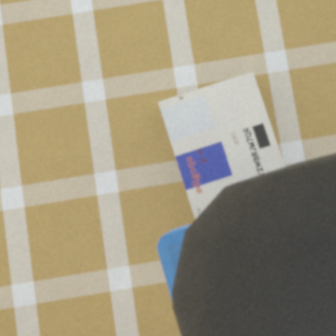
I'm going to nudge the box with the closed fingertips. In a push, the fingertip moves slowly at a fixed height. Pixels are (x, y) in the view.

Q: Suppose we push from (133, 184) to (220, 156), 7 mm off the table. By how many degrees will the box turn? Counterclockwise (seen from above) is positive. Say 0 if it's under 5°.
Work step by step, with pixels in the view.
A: In the view, it goes mostly right.
The center of mass is at (226, 151).
The push's line passes through the center of mass.
Pushing right, through the center of mass, slides it with almost no turn.
Answer: 0
